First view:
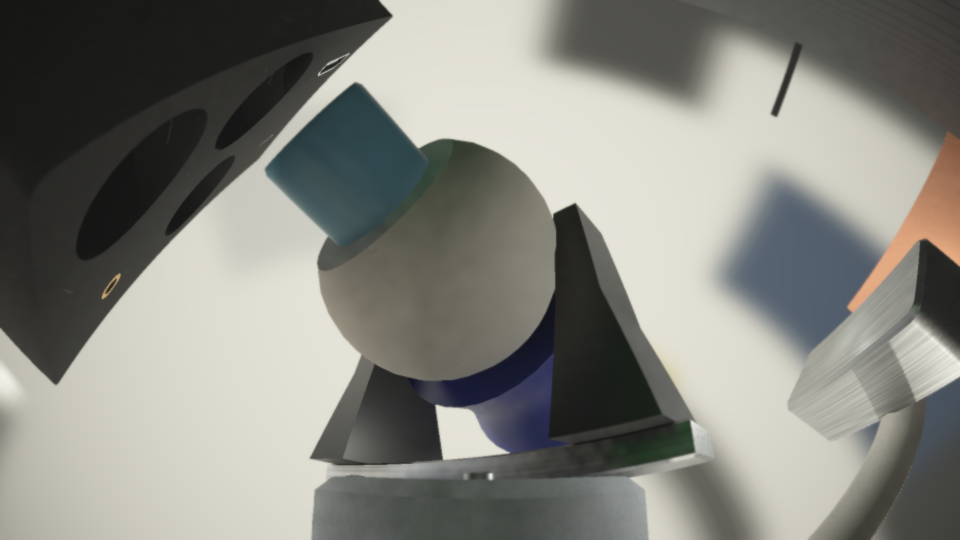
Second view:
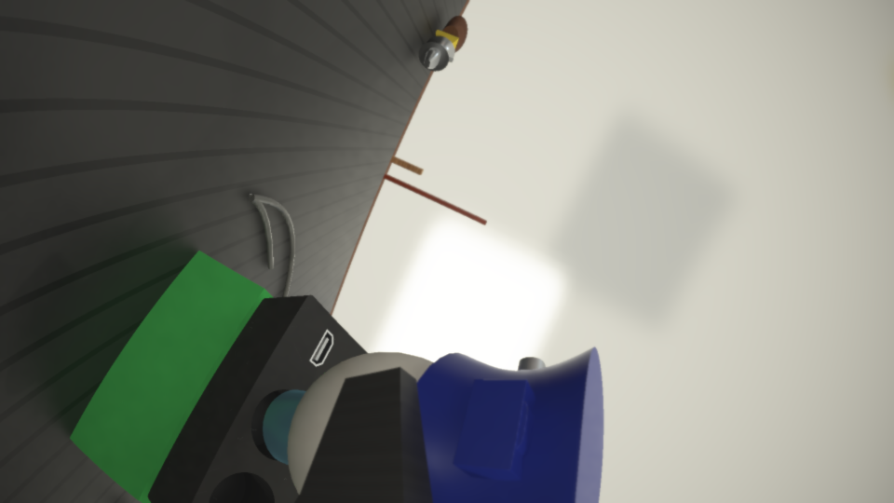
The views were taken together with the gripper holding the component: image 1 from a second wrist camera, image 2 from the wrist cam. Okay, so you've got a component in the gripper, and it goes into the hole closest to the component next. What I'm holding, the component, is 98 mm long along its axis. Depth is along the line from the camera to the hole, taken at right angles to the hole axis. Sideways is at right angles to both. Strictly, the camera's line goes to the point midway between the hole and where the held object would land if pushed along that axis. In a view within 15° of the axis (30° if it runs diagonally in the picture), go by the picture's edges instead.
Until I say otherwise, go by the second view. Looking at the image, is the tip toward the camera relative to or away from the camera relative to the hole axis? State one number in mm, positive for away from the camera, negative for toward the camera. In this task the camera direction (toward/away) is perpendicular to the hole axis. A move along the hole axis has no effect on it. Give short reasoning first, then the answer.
The second view: tip at (292, 426), hole at (283, 425)
The first view: tip at (308, 124), hole at (264, 101)
Let g be the gap along the axis, d the offset away from the second view's camera, and s the offset downward in the second view
s ≈ -0.8 mm
In the second view it looks 3.3 mm out along the axis: 0.59 g + 0.81 d = 3.3
In the first view it looks 10.4 mm out along the axis: 0.98 g + 0.15 d - 0.14 s = 10.4
Solving: g = 11.1 mm, d = -4.0 mm
Final answer: -4.0
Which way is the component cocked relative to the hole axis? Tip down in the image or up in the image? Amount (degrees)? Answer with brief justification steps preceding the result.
Tip at (292, 426)
50 mm back along its center line: (411, 454)
If it were straight, that would be at (405, 459)
The difference has a component of 6.0 px up in the image
At about 3.55 px/mm, that's 6.0 / 3.55 = 1.7 mm
Its rear end leans asin(1.7 / 50) = 2° that way, so its tip points down in the image
Final answer: Down, 2 deg
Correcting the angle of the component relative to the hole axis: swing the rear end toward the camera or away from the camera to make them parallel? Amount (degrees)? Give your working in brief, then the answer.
Tip at (292, 426)
50 mm back along its center line: (411, 454)
If it were straight, that would be at (405, 459)
The difference has a component of 5.0 px away from the camera
At about 2.14 px/mm, that's 5.0 / 2.14 = 2.3 mm
Its rear end leans asin(2.3 / 50) = 3° that way, so its tip points toward the camera
Final answer: Toward, 3 deg
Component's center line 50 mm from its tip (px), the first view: (455, 276)
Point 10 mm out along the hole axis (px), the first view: (294, 133)
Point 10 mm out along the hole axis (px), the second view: (298, 431)
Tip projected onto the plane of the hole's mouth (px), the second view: (275, 420)
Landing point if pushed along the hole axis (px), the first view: (274, 88)
